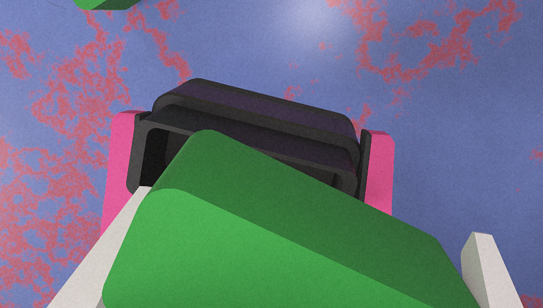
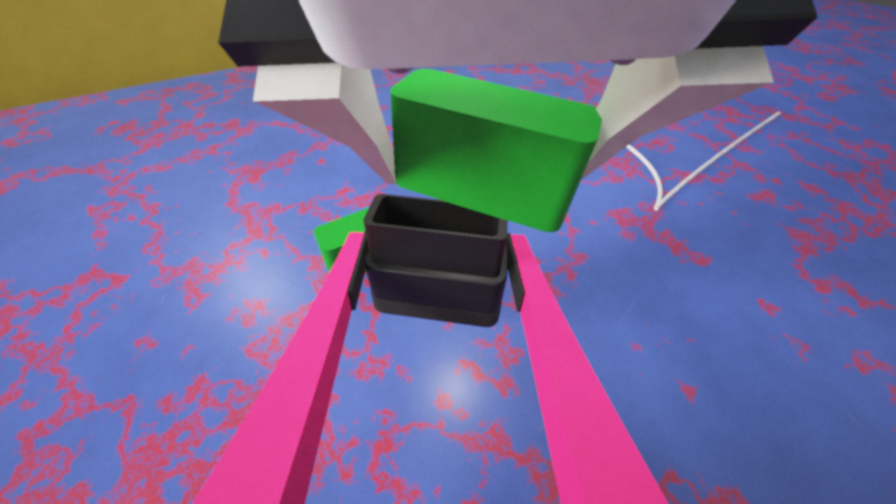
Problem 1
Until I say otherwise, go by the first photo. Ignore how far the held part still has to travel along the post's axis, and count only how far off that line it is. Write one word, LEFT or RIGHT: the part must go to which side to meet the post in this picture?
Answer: LEFT
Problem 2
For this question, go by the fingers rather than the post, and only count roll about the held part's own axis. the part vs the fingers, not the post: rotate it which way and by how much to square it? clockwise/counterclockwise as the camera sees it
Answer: counterclockwise, 22°
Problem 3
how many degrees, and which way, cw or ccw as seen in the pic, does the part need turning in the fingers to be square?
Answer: 22° ccw
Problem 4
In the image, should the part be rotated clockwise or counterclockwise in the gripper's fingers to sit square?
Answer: counterclockwise
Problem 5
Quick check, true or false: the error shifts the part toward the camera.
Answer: False
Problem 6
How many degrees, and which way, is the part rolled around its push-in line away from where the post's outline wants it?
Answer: 13° clockwise.
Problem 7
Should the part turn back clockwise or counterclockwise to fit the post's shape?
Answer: counterclockwise
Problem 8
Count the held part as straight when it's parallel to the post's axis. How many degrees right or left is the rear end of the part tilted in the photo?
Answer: 3° right.
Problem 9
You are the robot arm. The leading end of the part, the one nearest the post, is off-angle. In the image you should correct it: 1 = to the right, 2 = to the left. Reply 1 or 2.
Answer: 1
